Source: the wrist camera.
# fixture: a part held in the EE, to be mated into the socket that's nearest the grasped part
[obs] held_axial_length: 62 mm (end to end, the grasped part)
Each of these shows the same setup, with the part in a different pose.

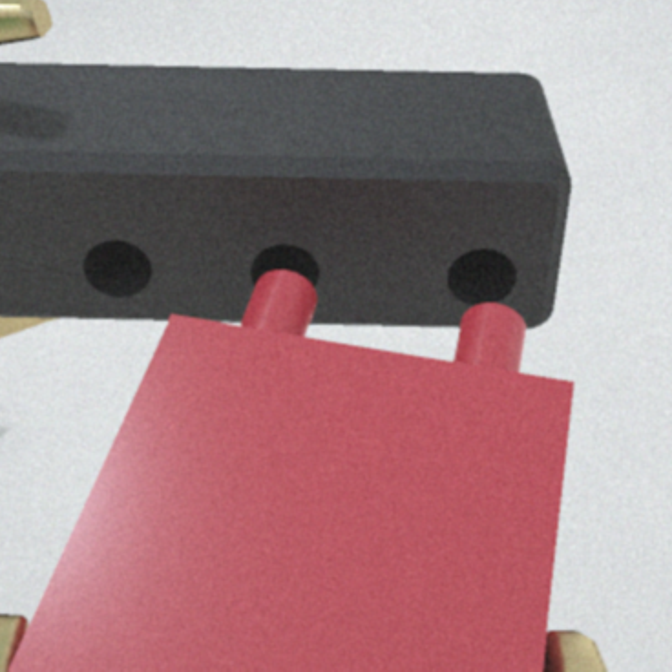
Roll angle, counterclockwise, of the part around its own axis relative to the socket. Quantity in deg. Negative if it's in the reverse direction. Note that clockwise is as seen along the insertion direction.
0.0
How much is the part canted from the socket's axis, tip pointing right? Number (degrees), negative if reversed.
13.1

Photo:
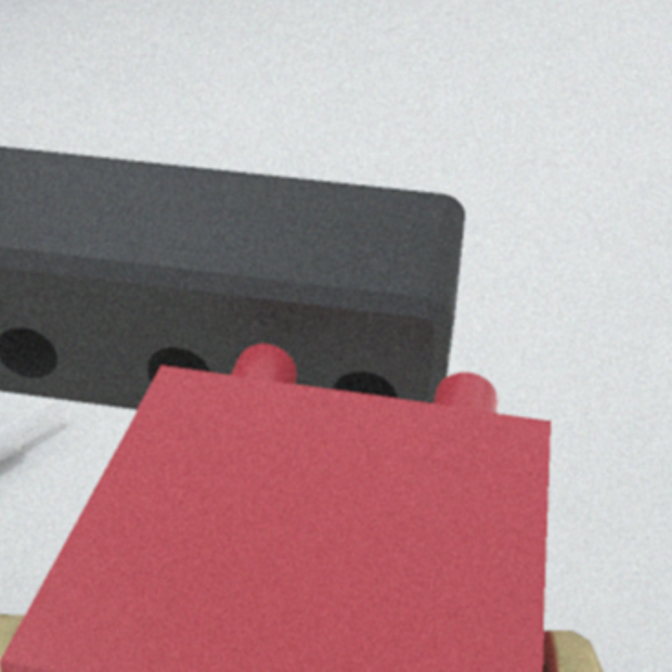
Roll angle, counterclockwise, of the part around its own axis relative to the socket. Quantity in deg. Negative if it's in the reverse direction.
0.0
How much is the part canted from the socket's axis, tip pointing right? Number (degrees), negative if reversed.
2.4

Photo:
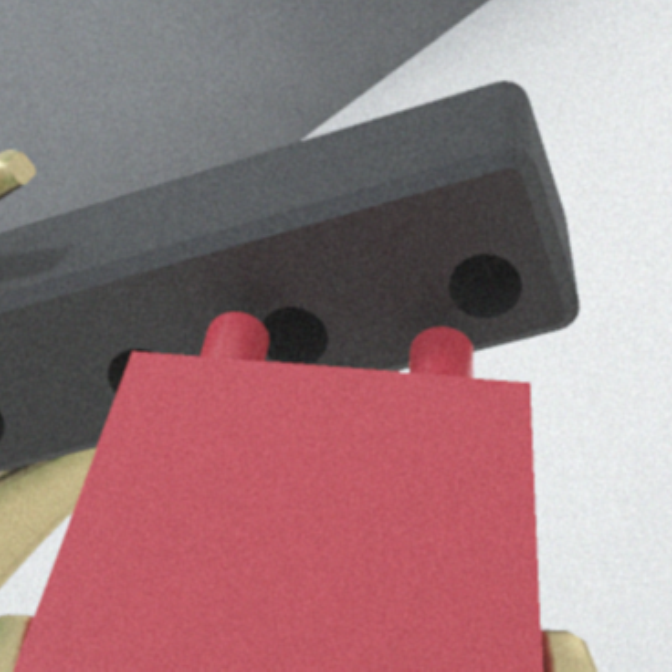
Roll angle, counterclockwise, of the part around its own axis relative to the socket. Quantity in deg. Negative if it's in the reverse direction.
-21.0

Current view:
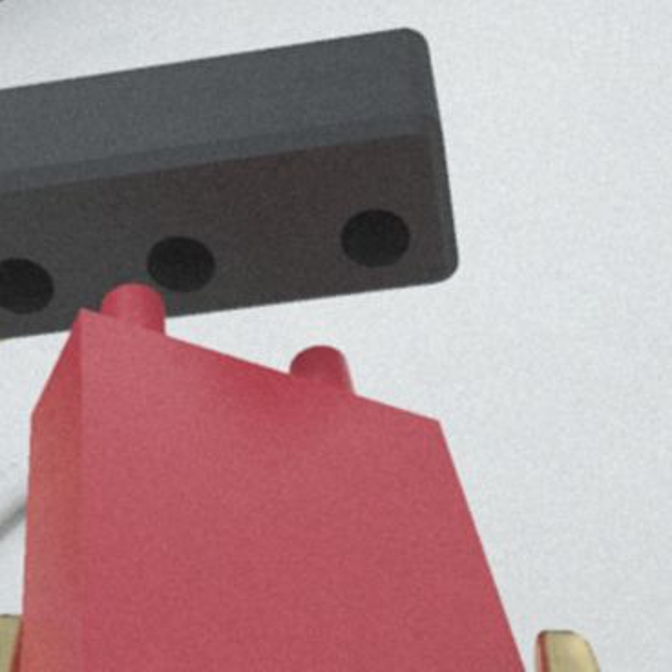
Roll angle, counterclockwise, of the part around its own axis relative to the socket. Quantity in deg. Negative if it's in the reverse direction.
-35.6
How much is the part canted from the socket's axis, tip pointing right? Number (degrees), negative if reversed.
-8.1

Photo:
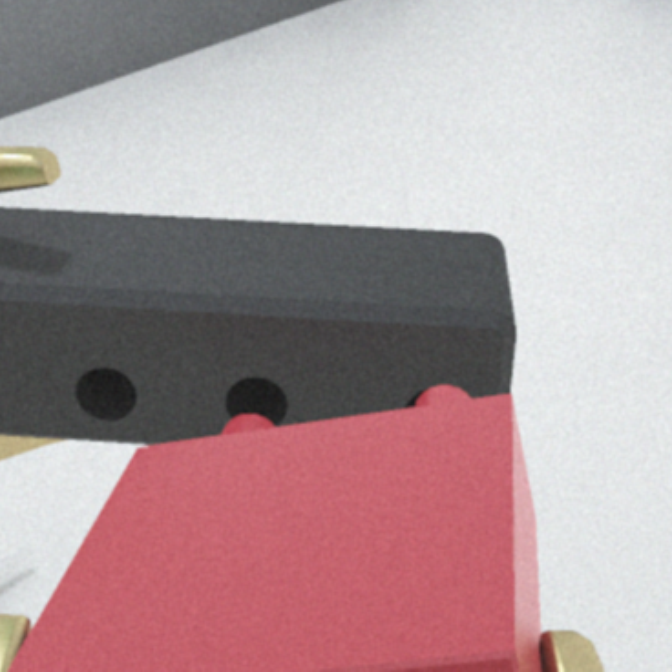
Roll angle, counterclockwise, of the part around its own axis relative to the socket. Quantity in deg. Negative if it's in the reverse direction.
15.0
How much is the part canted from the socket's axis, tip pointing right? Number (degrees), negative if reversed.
4.5

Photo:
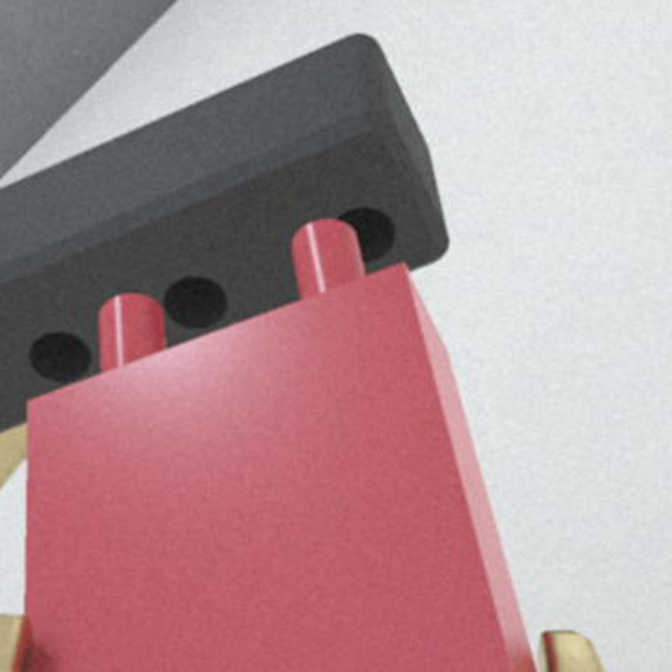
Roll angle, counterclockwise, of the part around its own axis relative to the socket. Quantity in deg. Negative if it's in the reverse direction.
-2.4
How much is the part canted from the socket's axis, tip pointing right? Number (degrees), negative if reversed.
-6.3

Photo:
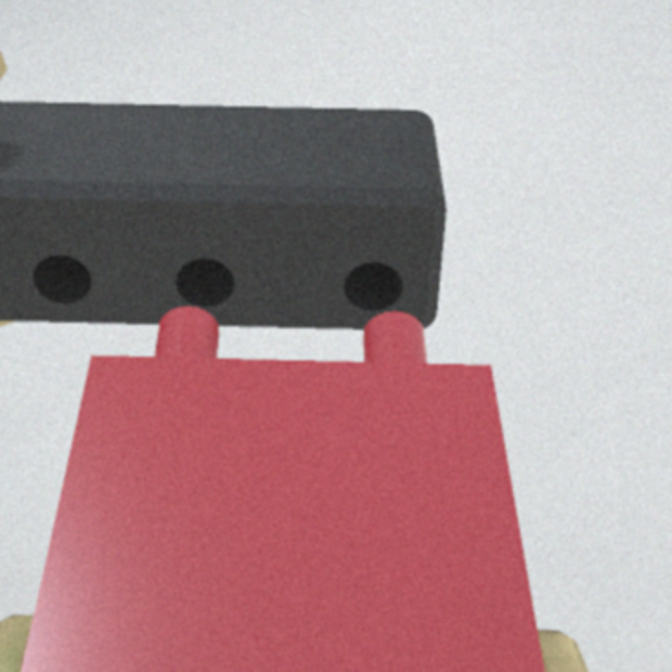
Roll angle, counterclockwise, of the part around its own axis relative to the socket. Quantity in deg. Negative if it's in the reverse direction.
0.0
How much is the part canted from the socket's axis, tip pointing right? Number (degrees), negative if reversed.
0.0

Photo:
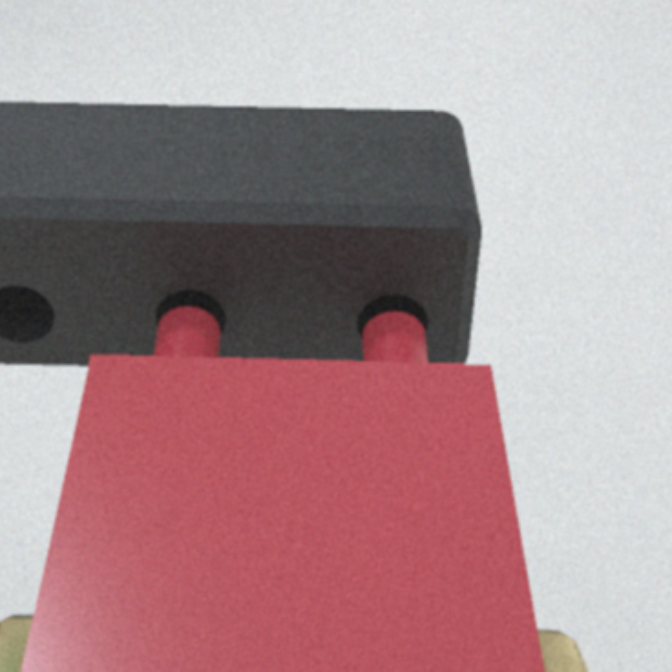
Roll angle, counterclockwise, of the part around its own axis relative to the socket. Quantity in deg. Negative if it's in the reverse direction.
0.0
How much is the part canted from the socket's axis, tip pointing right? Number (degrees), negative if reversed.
0.0
